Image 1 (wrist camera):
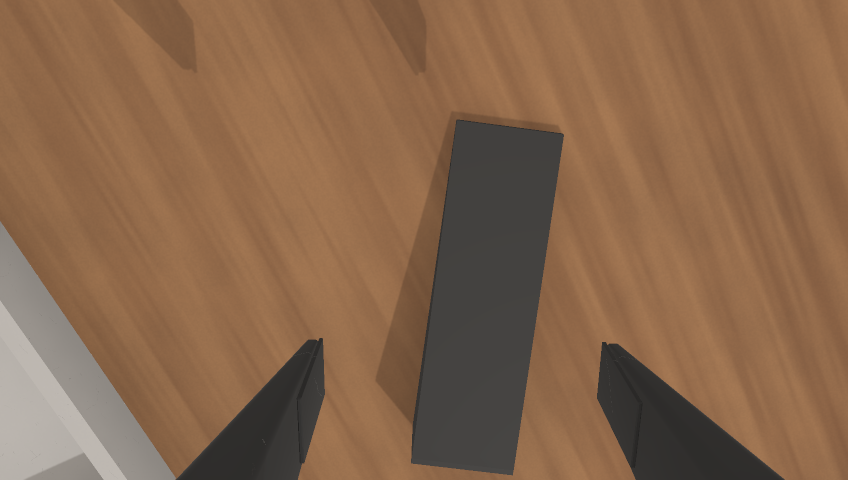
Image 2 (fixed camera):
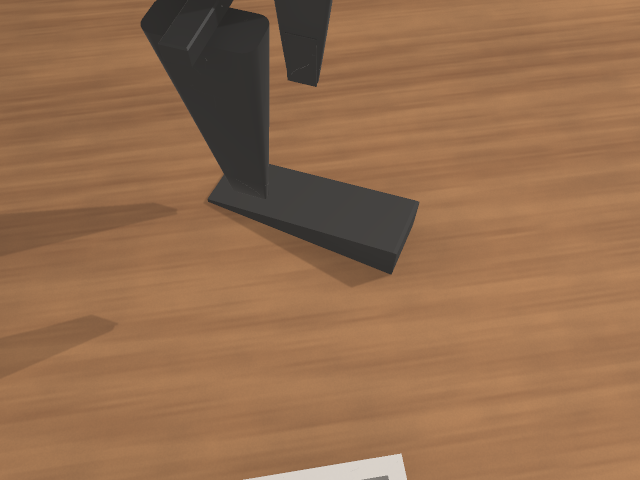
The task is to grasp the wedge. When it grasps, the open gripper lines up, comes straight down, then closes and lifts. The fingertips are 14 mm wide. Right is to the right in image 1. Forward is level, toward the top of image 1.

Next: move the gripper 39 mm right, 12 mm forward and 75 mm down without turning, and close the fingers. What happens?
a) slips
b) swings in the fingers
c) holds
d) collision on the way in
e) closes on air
d
